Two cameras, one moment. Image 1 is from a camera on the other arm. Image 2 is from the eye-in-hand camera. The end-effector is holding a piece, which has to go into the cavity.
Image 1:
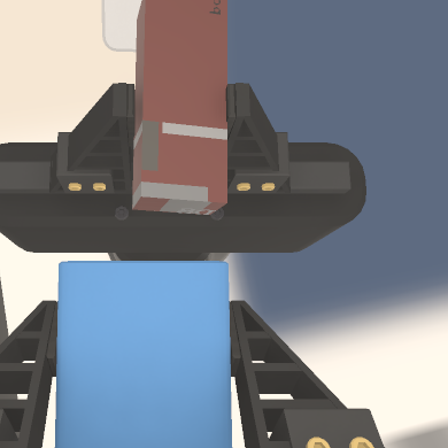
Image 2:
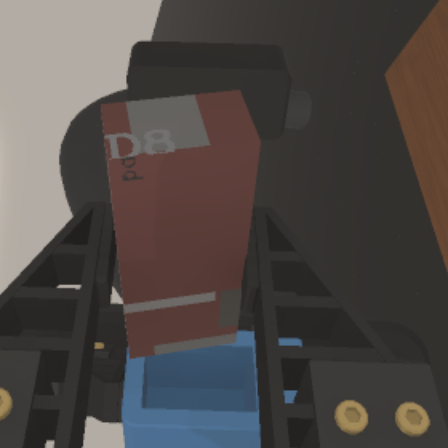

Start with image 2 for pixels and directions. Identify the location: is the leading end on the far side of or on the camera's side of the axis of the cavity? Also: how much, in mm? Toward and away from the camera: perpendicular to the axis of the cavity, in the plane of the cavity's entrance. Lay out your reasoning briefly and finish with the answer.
Image 2: leading end at [178, 324], cavity at [199, 376]
Image 1: leading end at [178, 206], cavity at [157, 267]
Let g be the gap along the axis, d the offset away from image 2's camera, and s the offset to the right in image 2
s ≈ -5.1 mm
In image 2 it looks 9.6 mm out along the axis: 0.46 g + 0.89 d + 0.04 s = 9.6
In image 1 it looks 15.3 mm out along the axis: 0.99 g + 0.13 d = 15.3
Solving: g = 15.0 mm, d = 3.2 mm
Answer: far side, 3.2 mm
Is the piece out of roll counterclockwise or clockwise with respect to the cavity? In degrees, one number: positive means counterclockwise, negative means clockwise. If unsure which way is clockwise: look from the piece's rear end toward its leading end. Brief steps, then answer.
Across its leading end, its midline runs from [126, 331] to [228, 316]
Matched to the cavity, that would run from [126, 323] to [230, 325]
So it's rolled about 11° counterclockwise
Answer: 11
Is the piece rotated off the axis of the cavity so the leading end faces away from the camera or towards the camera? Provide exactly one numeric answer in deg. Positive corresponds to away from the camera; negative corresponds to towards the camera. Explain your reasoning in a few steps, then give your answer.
If it were straight, the piece would be seen about 32° from end-on
It's seen about 32° from end-on
Its rear end leans 32 - 32 = 0°
Answer: 0
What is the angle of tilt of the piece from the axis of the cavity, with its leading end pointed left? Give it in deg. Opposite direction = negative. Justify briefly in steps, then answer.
Leading end at [178, 324]
50 mm back along its center line: [177, 139]
If it were straight, that would be at [184, 139]
The difference has a component of 7.1 px left
At about 6.78 px/mm, that's 7.1 / 6.78 = 1.0 mm
Its rear end leans asin(1.0 / 50) = 1° that way, so its leading end points right
Answer: -1
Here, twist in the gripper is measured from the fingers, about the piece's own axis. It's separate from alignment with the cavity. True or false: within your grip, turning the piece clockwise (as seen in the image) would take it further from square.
False
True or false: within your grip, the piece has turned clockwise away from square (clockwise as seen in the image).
False
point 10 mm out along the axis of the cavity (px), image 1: [157, 228]
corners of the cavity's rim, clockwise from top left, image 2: [145, 343], [252, 346], [257, 412], [141, 408]
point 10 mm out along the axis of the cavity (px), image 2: [201, 352]
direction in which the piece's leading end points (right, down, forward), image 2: [0.00, 0.72, 0.70]
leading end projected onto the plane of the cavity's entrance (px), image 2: [176, 360]
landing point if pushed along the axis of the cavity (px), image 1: [178, 265]
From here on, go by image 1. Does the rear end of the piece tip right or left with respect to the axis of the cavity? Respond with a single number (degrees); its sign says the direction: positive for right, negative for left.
1
